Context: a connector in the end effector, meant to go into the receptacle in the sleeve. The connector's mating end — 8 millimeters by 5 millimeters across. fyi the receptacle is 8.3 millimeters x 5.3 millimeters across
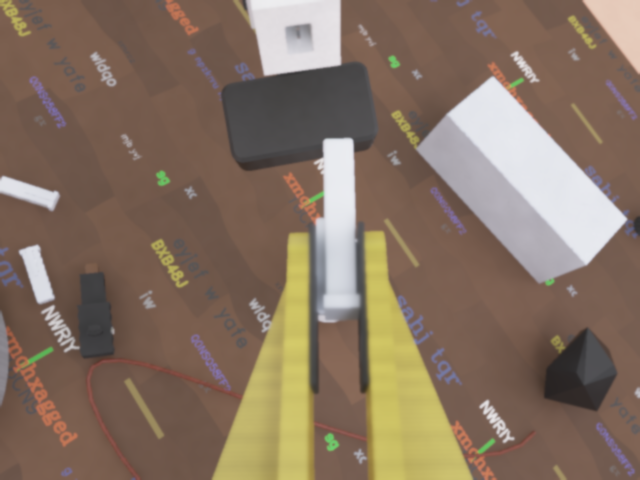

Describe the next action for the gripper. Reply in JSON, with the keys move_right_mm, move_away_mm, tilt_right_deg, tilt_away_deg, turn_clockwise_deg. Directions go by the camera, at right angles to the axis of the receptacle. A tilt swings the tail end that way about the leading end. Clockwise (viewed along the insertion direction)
{"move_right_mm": -3.7, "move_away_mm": 0.3, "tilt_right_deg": 8, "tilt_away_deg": -2, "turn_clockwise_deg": 0}
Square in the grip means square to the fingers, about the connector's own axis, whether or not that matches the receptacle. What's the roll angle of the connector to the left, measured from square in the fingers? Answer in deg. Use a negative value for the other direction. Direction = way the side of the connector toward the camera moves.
0
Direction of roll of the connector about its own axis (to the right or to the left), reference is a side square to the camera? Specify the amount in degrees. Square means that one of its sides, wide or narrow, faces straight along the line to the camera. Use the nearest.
0°
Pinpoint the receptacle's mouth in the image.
(299, 39)
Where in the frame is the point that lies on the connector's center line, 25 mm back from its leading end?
(341, 285)
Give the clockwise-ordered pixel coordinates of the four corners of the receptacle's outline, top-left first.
(284, 26), (312, 22), (313, 51), (287, 55)
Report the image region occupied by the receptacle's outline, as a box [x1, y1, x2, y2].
[284, 22, 313, 55]
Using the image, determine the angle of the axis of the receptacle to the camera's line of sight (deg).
50°
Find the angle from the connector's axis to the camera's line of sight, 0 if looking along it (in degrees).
62°
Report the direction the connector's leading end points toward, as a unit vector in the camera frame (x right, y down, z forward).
[-0.01, -0.94, 0.33]
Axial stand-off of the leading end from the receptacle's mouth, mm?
25.6 mm
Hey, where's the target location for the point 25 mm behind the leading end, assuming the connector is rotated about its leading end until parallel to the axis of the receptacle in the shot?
(361, 281)
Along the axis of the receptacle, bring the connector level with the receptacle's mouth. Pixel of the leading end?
(318, 34)
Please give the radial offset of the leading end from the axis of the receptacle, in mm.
3.7 mm
